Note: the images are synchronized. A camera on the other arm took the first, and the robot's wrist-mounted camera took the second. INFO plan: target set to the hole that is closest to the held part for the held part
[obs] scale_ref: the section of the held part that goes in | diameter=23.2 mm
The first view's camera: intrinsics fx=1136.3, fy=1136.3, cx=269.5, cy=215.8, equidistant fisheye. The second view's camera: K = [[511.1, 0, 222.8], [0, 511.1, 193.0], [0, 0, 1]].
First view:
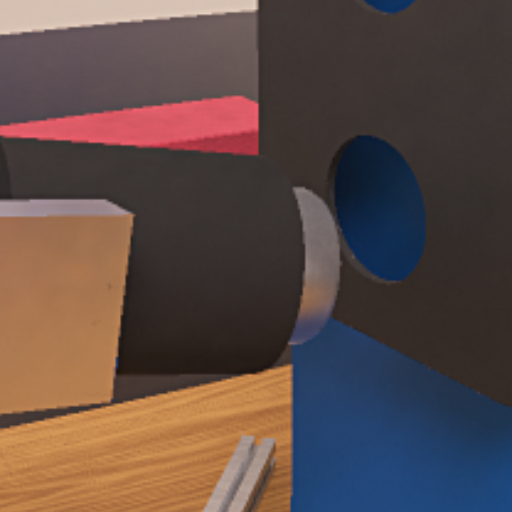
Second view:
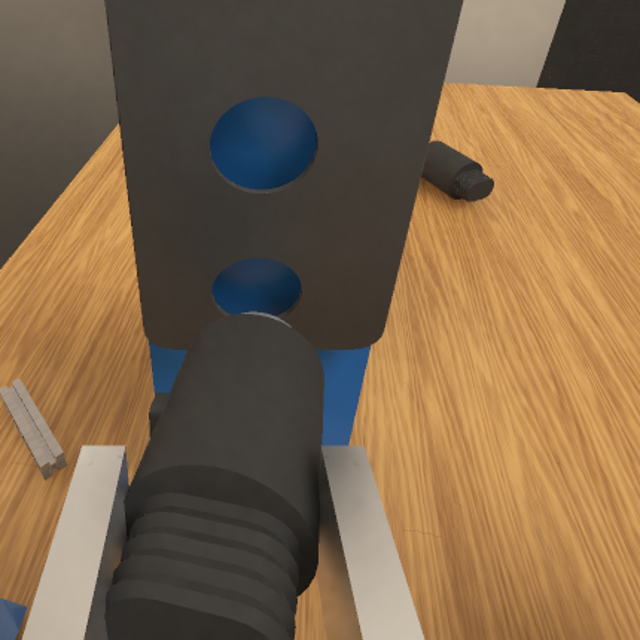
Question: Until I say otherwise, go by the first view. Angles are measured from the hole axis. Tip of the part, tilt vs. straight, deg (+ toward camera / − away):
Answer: 6°
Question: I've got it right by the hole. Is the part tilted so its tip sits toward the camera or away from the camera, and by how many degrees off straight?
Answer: Tip toward the camera, 6°
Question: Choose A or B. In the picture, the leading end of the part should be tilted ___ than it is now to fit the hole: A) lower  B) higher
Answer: B
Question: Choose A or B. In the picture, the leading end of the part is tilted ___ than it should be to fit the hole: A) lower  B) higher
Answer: A
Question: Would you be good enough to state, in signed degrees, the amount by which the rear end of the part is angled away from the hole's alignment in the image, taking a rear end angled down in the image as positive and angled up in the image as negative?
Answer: -15°
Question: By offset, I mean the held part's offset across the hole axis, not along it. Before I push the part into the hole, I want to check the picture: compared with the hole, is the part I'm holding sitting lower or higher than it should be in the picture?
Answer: lower
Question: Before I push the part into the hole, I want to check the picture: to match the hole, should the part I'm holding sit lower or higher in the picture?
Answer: higher
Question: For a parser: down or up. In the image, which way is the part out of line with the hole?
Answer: down
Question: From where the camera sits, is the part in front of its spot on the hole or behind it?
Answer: behind
